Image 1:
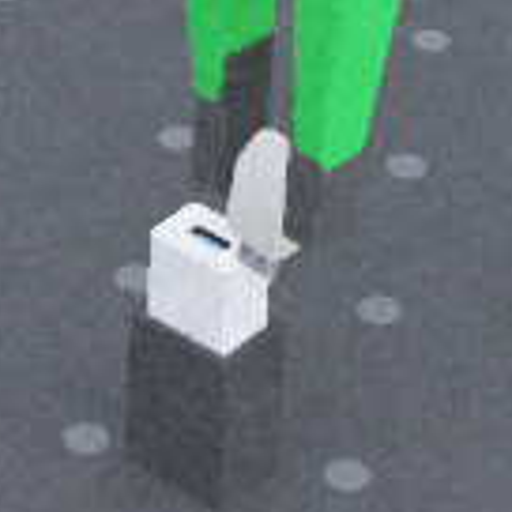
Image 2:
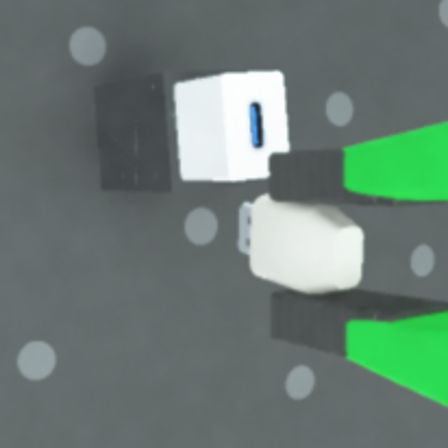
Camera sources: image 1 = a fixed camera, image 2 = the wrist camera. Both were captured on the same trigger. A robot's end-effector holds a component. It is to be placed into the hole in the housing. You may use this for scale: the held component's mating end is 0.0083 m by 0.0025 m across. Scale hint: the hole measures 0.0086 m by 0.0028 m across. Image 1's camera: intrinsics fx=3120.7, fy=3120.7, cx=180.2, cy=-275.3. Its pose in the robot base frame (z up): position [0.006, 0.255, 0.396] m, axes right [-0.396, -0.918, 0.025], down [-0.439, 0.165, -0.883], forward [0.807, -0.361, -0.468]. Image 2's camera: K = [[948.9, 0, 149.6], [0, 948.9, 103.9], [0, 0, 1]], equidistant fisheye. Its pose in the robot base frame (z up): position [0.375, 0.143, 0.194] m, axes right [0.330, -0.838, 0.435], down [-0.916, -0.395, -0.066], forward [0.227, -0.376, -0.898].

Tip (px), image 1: [255, 267]
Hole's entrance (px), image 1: [210, 238]
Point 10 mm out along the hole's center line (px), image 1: [211, 192]
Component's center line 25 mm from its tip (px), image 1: [276, 155]
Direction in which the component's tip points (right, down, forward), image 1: [-0.13, 0.85, 0.51]
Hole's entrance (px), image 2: [256, 125]
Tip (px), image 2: [244, 227]
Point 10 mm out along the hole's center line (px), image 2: [288, 122]
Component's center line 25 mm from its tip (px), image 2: [338, 255]
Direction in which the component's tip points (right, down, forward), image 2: [-0.46, -0.05, 0.88]
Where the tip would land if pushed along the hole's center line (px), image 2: [223, 225]
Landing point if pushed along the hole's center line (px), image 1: [253, 299]
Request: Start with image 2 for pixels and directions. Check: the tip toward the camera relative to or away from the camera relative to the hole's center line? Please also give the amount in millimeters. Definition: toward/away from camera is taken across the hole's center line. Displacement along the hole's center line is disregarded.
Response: Toward, 6.8 mm
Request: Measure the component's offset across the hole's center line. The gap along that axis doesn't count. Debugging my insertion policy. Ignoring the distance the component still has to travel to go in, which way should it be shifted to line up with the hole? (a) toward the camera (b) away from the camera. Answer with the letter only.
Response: b
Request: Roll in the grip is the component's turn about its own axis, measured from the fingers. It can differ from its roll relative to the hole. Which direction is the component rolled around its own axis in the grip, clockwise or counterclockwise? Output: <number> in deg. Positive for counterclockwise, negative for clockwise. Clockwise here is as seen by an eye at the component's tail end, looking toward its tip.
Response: 1
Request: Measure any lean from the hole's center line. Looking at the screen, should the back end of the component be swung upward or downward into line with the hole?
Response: upward
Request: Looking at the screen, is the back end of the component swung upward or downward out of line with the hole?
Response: downward
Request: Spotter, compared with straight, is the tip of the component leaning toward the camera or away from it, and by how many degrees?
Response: Toward the camera, 2°
